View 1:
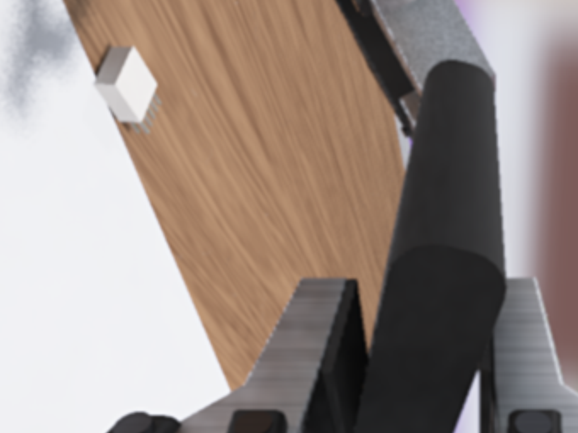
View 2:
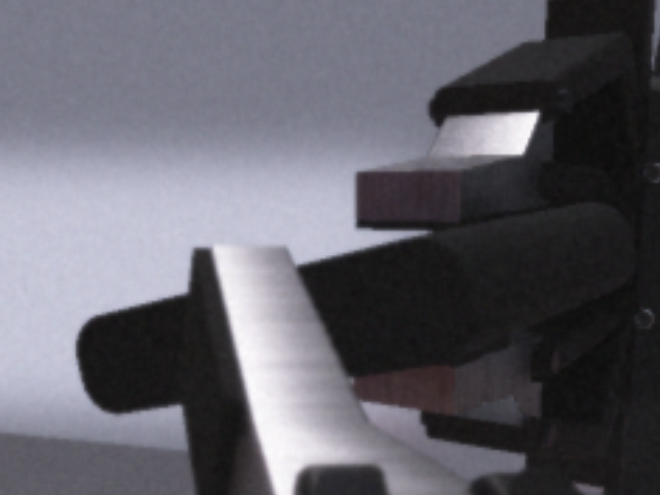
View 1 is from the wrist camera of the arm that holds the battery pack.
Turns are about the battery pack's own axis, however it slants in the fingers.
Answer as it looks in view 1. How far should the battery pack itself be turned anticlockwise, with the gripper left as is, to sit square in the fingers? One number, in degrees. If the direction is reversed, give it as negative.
15

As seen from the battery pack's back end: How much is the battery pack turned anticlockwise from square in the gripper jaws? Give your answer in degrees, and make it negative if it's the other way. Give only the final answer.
-15

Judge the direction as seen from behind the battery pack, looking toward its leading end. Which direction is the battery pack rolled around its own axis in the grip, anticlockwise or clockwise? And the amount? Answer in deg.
clockwise, 15°
